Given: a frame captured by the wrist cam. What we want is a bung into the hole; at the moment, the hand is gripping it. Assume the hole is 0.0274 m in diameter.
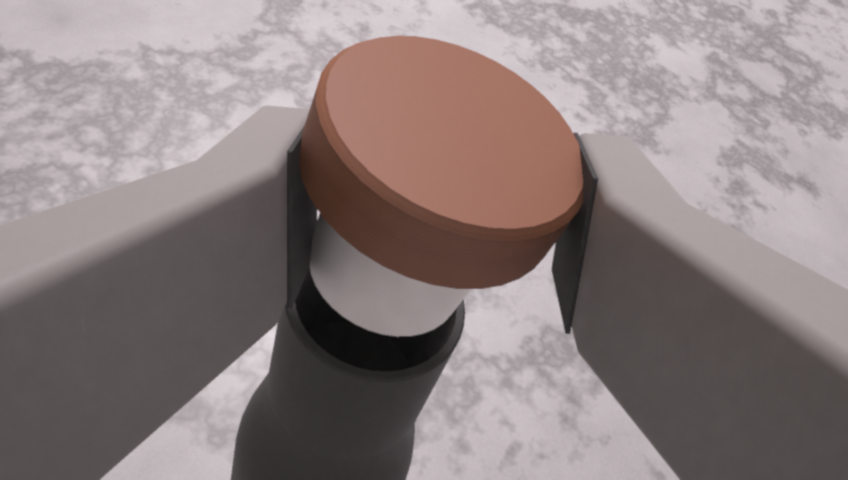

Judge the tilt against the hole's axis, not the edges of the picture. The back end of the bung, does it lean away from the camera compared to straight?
Yes
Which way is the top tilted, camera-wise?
Away from the camera.
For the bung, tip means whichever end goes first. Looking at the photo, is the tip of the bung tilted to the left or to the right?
To the left.
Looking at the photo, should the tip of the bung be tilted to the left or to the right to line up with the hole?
To the right.
